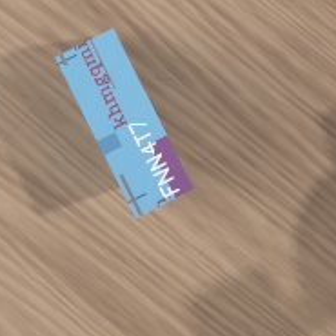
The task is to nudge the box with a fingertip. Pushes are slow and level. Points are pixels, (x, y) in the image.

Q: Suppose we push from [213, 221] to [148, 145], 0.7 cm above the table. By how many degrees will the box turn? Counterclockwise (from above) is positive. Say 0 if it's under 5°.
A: 0
